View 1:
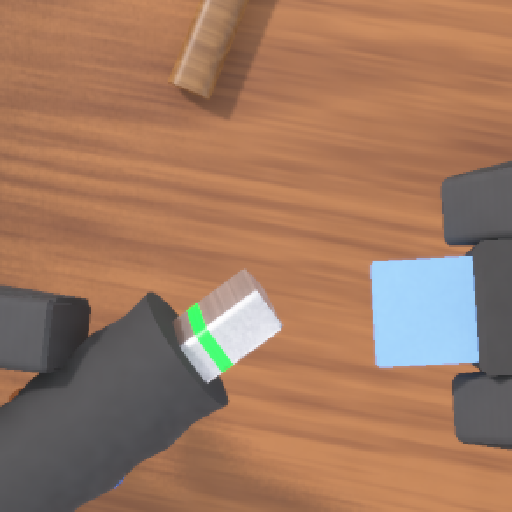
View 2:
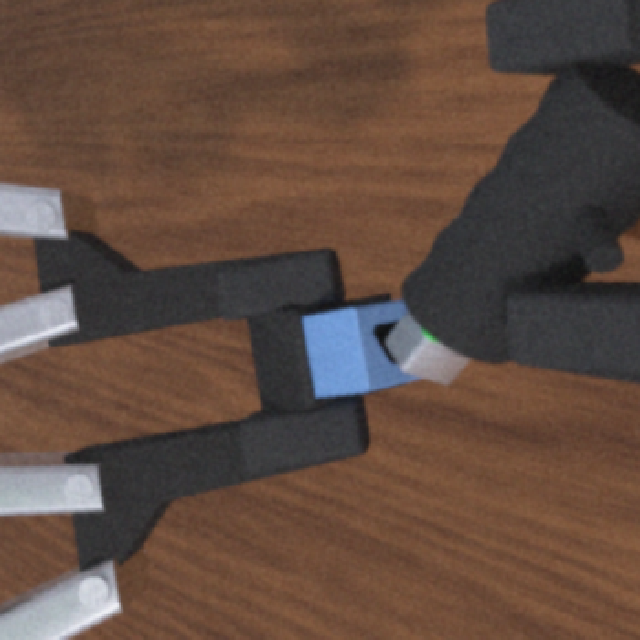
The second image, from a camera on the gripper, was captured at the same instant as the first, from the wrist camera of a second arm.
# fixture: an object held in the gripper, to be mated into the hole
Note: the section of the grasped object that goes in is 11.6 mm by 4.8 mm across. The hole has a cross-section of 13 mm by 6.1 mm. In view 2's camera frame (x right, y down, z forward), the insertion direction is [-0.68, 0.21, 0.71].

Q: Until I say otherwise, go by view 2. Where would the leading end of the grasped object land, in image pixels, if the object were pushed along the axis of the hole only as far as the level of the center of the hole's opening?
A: (360, 373)
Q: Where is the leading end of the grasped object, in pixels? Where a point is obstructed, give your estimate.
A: (423, 365)
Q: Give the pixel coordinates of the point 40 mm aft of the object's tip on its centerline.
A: (599, 147)
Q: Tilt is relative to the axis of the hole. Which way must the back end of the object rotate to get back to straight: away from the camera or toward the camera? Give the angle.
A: Away from the camera, 3°
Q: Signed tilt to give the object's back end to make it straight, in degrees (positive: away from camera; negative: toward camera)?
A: +3°
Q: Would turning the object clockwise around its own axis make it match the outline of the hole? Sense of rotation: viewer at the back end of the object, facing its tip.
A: No
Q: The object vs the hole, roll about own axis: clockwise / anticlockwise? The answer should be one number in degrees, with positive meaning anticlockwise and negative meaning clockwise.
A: -31
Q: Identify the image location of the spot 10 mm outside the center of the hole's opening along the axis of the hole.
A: (456, 332)
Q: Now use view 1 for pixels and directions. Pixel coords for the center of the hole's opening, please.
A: (374, 314)
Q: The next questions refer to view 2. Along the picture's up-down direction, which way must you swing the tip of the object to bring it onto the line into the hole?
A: Upward
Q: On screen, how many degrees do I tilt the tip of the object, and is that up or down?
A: 33°, up
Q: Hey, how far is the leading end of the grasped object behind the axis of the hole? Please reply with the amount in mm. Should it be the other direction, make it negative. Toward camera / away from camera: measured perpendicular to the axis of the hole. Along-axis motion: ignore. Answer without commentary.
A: -10.1
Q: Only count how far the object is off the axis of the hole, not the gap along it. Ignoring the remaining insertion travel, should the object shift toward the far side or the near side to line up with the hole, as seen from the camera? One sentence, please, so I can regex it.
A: It should shift toward the far side.
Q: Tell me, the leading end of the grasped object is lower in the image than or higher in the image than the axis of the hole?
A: Lower
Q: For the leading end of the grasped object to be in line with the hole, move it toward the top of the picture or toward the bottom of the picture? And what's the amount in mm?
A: Up, 3.8 mm
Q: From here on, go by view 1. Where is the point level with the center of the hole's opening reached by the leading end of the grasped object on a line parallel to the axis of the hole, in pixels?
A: (371, 286)
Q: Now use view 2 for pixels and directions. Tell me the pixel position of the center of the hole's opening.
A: (406, 339)
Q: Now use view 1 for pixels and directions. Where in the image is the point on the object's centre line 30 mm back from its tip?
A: (53, 446)
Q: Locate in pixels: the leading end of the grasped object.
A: (262, 293)
